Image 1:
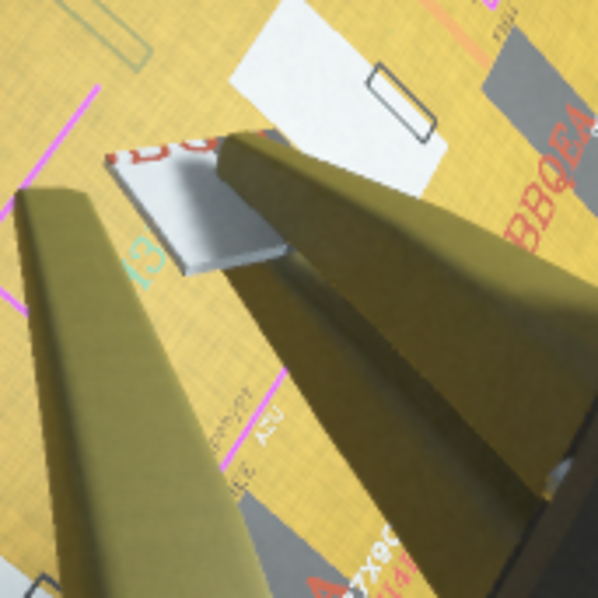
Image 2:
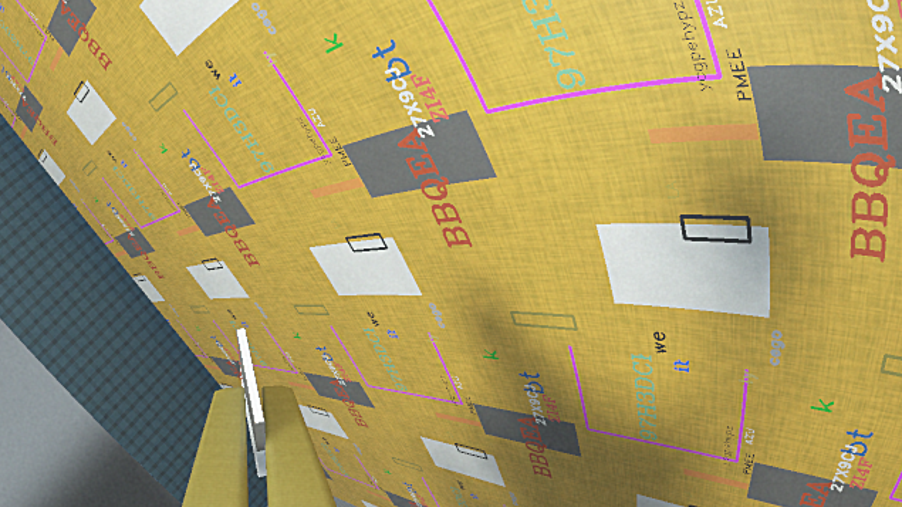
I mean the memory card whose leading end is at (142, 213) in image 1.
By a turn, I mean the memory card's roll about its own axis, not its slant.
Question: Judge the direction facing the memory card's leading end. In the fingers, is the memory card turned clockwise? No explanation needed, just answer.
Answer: Yes
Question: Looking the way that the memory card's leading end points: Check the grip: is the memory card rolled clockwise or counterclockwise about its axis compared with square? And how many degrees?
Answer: 8° counterclockwise
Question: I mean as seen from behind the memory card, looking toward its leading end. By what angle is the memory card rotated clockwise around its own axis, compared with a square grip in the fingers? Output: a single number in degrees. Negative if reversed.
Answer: -8
